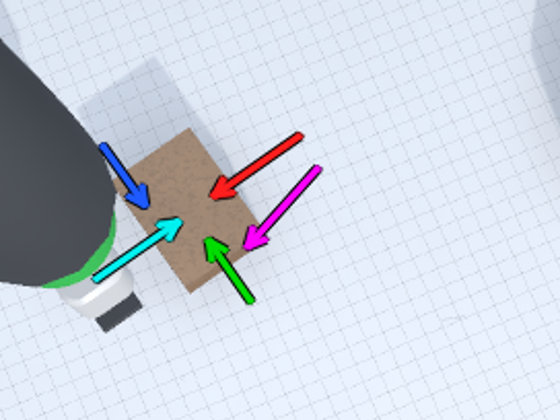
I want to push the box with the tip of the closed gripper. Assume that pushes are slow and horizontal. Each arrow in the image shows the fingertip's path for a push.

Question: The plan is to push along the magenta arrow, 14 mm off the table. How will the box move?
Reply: It slides, and turns clockwise by about 20° (seen from above).
